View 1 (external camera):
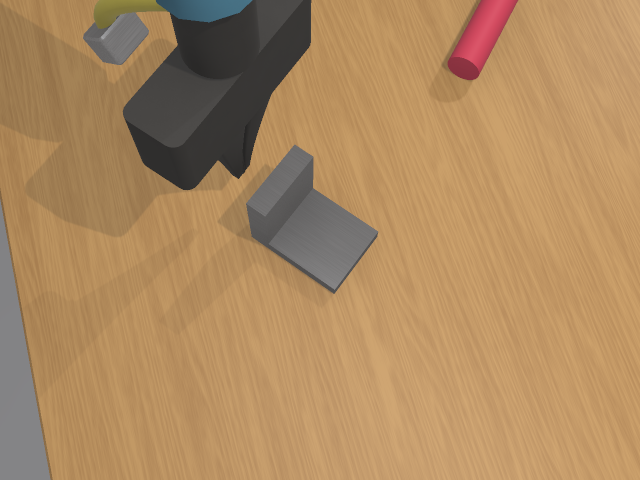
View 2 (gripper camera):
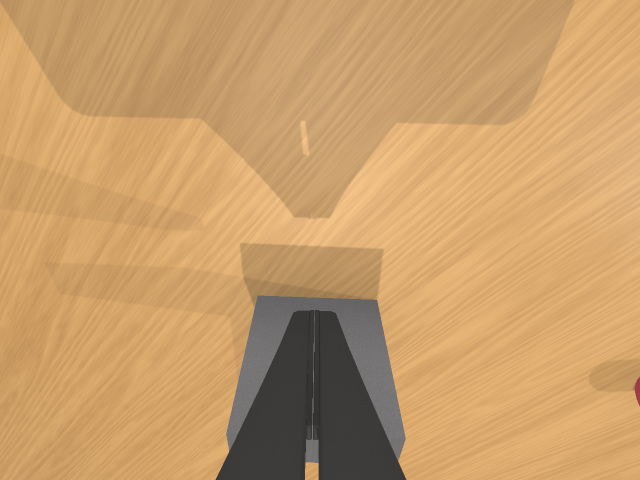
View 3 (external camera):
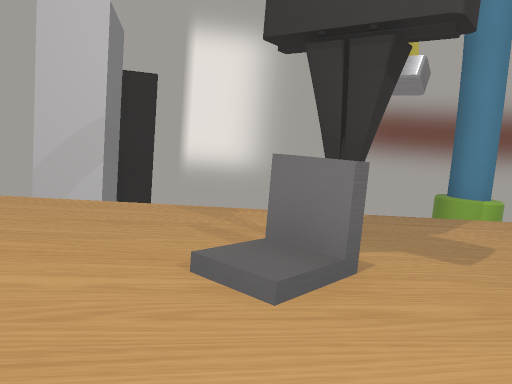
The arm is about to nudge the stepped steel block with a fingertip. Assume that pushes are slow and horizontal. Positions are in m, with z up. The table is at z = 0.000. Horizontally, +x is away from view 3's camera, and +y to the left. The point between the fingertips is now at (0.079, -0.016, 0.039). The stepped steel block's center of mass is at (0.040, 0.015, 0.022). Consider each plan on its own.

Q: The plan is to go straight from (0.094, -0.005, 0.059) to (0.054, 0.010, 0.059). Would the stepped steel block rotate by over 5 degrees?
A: No.

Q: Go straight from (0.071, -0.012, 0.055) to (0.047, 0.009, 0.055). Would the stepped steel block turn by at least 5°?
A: No.

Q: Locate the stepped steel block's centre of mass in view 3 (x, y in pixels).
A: (297, 230)
